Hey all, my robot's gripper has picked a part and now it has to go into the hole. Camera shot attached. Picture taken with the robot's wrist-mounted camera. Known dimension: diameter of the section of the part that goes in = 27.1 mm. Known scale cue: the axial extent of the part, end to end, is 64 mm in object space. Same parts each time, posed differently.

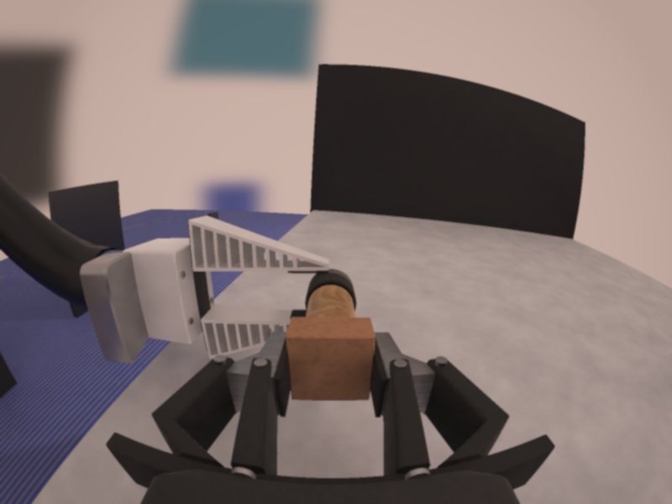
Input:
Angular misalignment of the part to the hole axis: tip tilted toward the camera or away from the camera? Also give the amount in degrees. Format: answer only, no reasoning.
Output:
0 deg
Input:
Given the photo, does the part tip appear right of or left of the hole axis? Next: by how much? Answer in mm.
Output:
0.0 mm
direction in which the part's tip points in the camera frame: [-0.02, -0.22, 0.98]

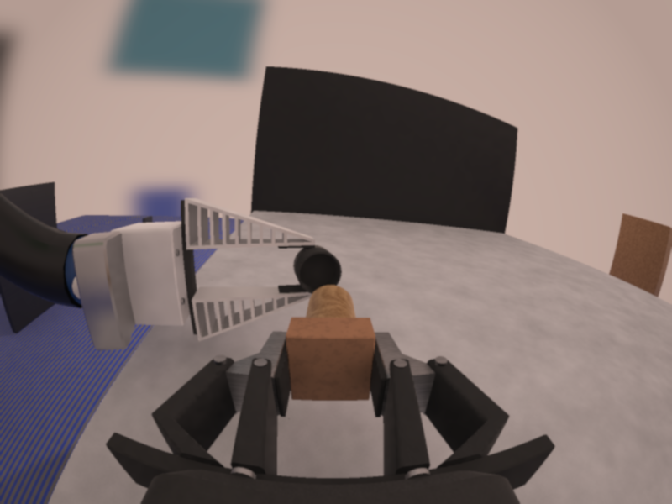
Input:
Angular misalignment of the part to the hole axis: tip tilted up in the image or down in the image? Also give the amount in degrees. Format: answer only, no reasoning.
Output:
1 deg up
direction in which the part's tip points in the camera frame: [-0.02, -0.22, 0.98]
